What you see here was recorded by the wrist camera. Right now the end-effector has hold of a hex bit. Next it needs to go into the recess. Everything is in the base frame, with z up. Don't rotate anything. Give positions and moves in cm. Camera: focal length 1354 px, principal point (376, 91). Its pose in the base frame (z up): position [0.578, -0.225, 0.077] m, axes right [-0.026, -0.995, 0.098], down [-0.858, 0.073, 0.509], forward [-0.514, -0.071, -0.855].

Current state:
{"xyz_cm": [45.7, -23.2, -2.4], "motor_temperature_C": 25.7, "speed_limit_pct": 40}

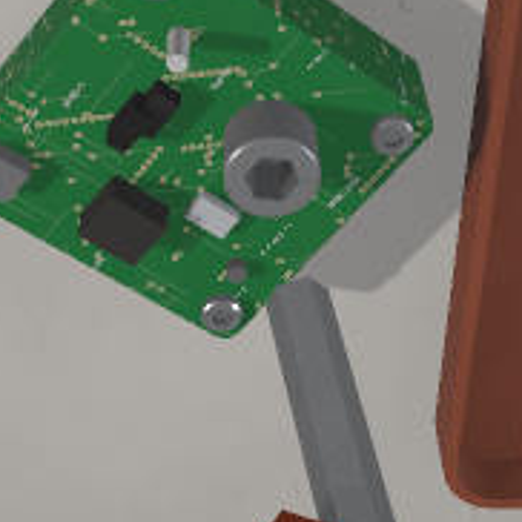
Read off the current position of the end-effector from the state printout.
[45.7, -23.2, -2.4]
